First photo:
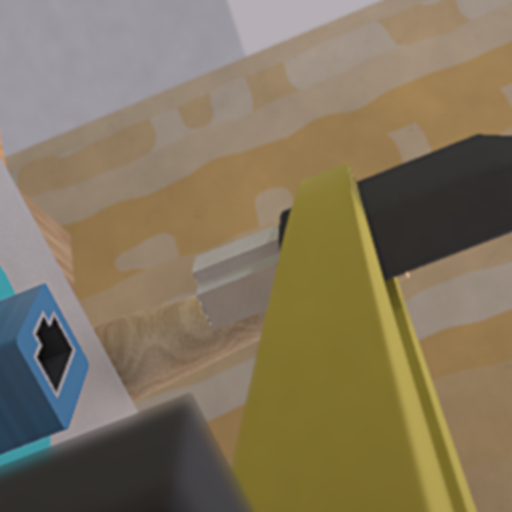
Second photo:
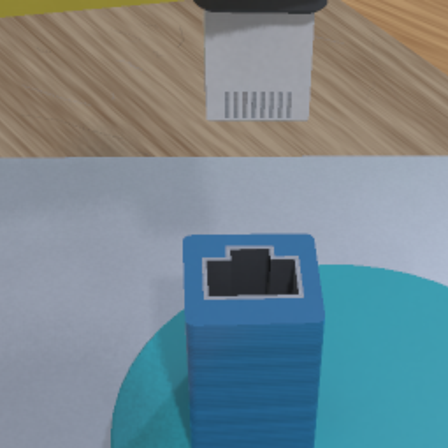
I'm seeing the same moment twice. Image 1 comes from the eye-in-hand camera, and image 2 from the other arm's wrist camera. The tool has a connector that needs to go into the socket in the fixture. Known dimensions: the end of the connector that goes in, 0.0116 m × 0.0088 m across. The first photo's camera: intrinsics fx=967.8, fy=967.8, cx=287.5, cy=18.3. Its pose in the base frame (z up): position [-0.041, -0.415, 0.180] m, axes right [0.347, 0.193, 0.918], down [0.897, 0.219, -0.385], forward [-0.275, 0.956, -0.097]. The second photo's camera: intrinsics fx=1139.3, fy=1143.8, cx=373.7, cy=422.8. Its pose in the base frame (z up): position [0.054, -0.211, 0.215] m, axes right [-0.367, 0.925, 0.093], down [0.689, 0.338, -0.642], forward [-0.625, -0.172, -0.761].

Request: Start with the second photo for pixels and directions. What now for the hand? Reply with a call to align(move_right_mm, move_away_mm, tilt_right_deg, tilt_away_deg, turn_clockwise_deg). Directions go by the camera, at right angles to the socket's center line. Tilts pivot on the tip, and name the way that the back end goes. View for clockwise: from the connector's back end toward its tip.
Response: align(-0.1, 0.1, 0, 0, 0)
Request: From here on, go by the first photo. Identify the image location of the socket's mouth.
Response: (55, 353)
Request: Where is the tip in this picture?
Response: (207, 293)
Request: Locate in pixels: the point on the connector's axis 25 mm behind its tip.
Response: (351, 237)
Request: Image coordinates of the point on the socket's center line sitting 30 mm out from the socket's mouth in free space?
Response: (223, 287)
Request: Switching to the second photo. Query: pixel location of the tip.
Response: (256, 104)
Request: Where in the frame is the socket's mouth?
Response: (252, 277)
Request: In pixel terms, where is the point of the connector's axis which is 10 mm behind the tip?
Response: (257, 26)
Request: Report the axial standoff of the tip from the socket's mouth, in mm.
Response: 27.2
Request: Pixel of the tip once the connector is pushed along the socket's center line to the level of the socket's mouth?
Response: (253, 278)
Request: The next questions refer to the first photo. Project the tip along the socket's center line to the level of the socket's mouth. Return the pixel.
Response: (55, 353)
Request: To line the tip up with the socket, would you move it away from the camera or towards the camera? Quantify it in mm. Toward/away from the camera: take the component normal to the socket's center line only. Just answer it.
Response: 0.2 mm towards
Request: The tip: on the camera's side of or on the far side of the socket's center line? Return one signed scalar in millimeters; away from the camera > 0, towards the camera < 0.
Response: 0.2
